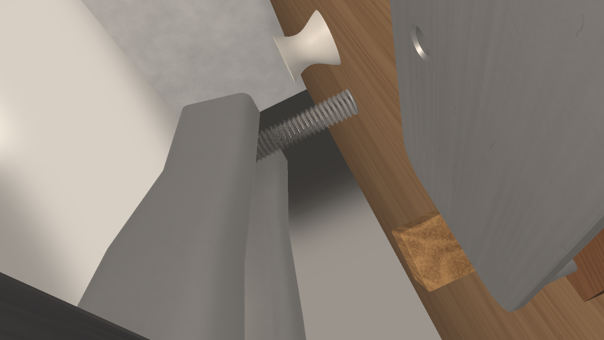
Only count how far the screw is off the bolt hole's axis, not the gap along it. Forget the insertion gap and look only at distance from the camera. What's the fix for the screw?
Move it toward the camera.

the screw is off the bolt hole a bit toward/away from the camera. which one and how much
away, 5 mm

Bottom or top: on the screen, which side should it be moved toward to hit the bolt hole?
top

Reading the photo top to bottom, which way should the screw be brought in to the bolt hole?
Toward the top

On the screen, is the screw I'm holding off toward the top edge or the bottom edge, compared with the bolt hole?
bottom
